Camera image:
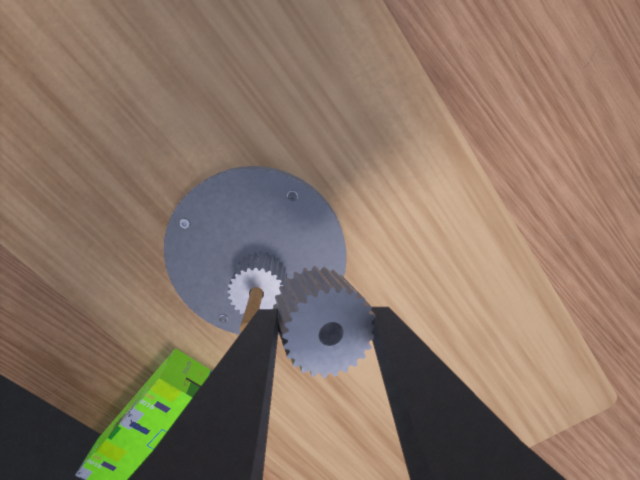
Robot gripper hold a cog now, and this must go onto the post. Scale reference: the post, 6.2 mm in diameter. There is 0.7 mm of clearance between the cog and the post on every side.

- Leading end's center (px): (313,305)
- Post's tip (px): (246,330)
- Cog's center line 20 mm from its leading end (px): (330,332)
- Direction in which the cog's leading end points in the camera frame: [-0.23, -0.23, 0.94]
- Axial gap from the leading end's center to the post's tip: 16.4 mm
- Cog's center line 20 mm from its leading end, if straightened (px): (315,341)
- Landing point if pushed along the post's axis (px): (312,283)
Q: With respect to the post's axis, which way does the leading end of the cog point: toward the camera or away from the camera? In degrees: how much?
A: Away, 9.0°
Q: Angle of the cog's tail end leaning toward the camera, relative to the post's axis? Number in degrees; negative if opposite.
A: 9.0
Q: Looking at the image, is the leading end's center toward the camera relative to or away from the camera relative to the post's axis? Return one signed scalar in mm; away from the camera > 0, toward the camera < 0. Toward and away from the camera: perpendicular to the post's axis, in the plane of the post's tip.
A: -25.0
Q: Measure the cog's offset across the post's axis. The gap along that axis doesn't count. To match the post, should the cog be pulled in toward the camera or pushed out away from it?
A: Pushed out
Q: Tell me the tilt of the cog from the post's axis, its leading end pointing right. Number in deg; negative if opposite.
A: -11.2
